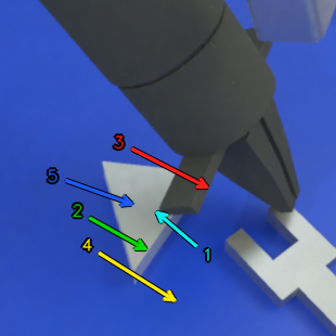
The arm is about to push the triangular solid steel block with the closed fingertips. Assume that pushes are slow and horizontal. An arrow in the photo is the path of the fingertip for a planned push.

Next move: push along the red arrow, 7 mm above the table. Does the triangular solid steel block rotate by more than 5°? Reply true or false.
true
